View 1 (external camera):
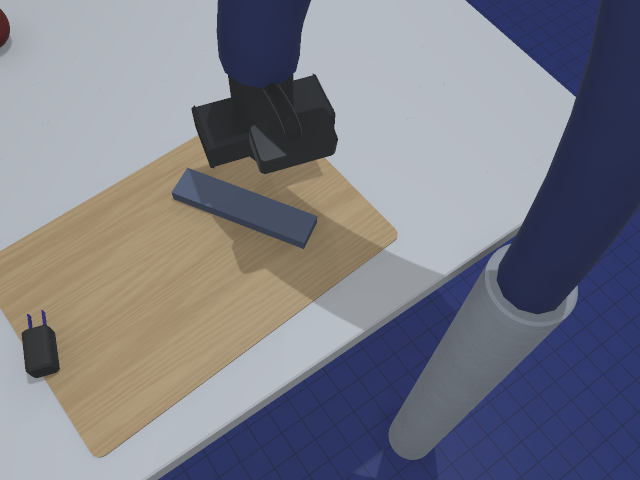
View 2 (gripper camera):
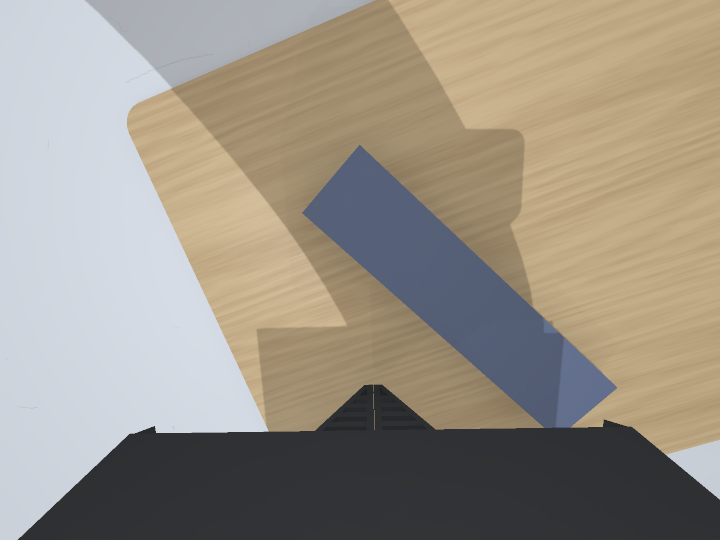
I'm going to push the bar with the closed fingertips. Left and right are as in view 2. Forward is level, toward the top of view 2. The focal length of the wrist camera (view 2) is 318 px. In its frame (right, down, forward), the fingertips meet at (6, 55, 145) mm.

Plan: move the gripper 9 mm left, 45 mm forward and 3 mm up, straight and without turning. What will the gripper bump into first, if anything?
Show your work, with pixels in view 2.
Path of the gripper's tip: (373, 390) to (351, 297)
Height above the table: 8 mm to 12 mm
Nothing is in the way.
Answer: Nothing
